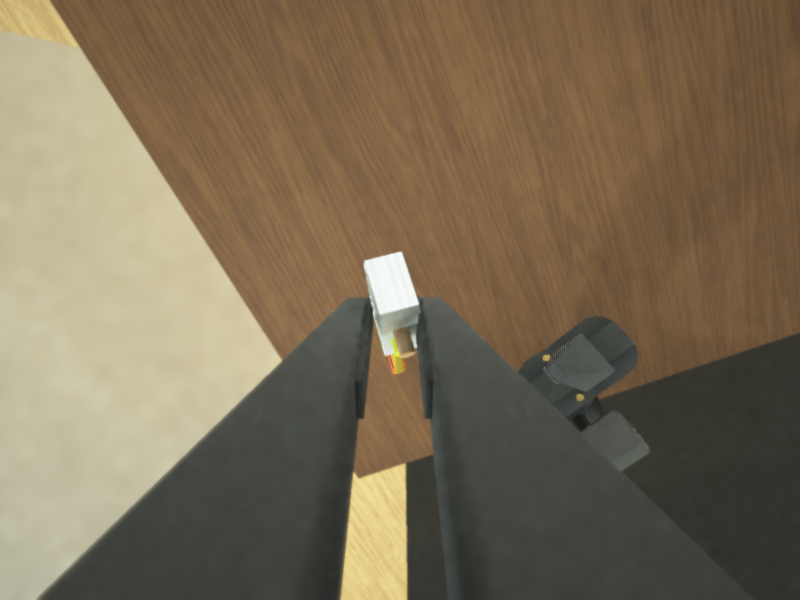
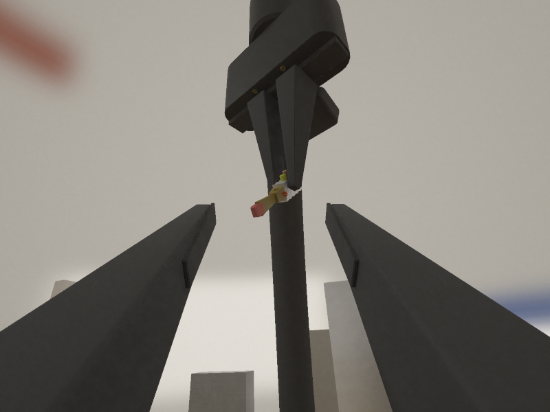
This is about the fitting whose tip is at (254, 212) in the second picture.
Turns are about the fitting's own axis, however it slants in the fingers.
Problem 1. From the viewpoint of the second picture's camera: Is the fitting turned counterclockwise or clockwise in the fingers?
Clockwise
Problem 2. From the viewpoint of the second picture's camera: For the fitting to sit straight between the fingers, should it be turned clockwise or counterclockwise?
Counterclockwise
